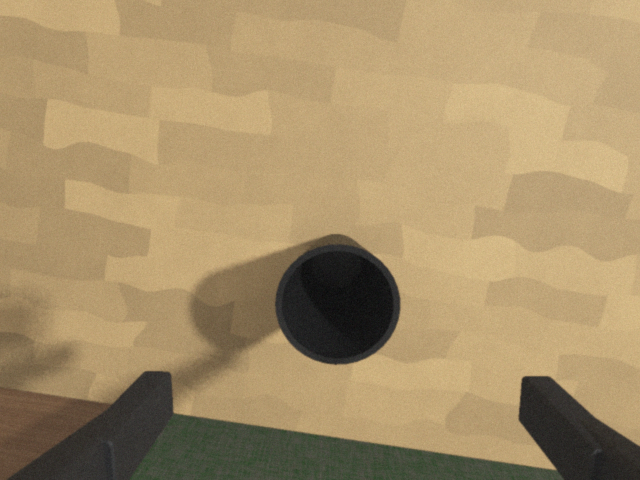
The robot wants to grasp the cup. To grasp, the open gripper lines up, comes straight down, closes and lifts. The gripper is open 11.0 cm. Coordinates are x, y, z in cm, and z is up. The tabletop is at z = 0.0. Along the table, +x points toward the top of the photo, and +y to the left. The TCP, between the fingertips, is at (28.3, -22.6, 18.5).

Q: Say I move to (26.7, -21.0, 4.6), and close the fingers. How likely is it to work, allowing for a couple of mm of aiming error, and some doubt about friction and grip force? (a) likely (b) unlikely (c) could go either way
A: c
